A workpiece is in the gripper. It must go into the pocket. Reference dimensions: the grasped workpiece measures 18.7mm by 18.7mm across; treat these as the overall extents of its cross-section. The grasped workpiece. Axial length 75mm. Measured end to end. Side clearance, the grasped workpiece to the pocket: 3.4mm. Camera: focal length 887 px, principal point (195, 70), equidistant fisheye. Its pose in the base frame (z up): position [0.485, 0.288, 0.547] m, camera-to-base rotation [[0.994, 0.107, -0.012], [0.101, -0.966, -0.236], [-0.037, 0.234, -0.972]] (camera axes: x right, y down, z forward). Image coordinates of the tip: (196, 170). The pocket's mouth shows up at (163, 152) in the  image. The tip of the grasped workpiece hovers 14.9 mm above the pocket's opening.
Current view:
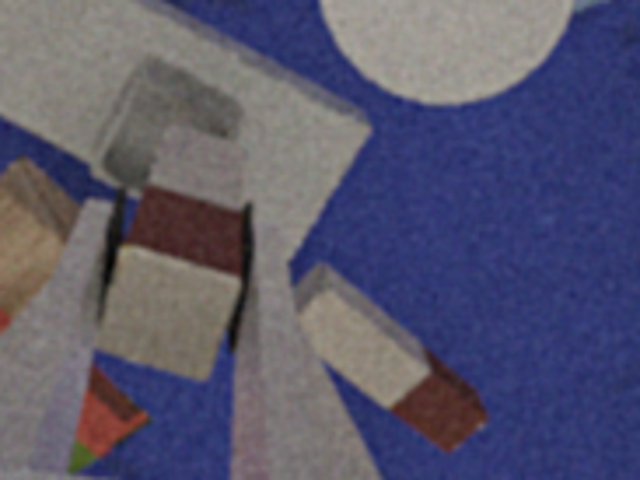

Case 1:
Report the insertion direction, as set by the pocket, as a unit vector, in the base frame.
[0.00, 0.00, -1.00]
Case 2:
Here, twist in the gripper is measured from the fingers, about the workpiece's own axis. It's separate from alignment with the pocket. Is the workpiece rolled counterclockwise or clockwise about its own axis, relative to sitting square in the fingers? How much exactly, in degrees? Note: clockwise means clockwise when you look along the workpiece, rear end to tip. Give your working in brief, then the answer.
Across its tip, its midline runs from (160, 159) to (232, 181)
Square in the fingers, that would run from (158, 165) to (234, 175)
So it's rolled about 10° clockwise
Final answer: 10° clockwise
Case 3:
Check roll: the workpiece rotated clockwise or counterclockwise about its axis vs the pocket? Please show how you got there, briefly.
Across its tip, its midline runs from (160, 159) to (232, 181)
Matched to the pocket, that would run from (163, 152) to (229, 188)
So it's rolled about 12° counterclockwise
Final answer: Counterclockwise
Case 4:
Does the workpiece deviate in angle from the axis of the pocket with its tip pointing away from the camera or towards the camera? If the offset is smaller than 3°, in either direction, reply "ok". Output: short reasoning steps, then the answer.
If it were straight, the workpiece would be seen about 20° from end-on
It's seen about 18° from end-on
Its rear end leans 20 - 18 = 2° towards the camera, so its tip points away from the camera
Final answer: ok
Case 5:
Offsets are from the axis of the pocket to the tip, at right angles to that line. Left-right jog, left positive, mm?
8.4 mm
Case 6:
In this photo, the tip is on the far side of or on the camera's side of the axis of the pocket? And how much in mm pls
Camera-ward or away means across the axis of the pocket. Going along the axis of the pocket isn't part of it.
2.1 mm to the camera's side
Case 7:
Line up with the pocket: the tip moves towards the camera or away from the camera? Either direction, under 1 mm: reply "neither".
Away
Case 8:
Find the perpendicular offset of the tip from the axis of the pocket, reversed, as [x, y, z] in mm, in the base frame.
[-8.5, -1.6, 0.0]
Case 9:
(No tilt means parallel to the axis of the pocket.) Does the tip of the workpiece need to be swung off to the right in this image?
No.
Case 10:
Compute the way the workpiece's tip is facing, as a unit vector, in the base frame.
[0.03, -0.05, -1.00]
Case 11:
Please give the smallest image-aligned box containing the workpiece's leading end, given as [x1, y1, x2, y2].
[149, 124, 244, 215]
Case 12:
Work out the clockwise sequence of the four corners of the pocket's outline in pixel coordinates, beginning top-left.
(142, 84), (234, 133), (185, 217), (95, 170)
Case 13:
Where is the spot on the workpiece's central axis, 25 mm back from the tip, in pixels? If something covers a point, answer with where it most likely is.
(188, 206)
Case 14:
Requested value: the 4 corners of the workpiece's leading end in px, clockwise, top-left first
(170, 124), (244, 146), (221, 215), (149, 193)
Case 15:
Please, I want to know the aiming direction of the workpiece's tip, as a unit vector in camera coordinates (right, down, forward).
[0.06, -0.19, 0.98]
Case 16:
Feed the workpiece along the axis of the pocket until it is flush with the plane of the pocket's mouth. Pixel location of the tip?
(198, 149)
